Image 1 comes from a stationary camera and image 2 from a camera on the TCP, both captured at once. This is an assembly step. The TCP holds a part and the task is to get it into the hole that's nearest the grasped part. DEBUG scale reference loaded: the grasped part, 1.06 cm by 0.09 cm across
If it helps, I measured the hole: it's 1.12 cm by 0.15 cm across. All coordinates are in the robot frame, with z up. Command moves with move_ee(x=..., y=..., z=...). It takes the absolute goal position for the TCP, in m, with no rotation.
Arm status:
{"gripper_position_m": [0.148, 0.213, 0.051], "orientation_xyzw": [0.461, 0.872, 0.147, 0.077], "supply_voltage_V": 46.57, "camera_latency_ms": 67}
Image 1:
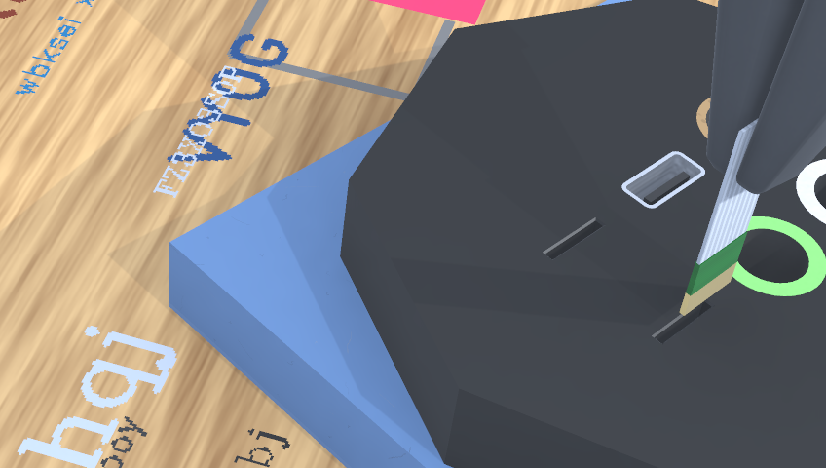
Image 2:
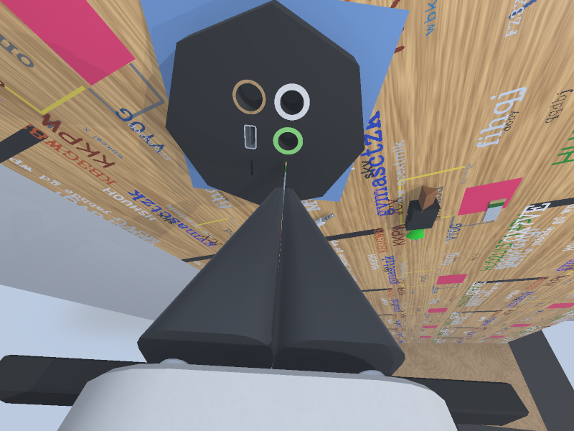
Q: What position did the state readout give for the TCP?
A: [0.148, 0.213, 0.051]
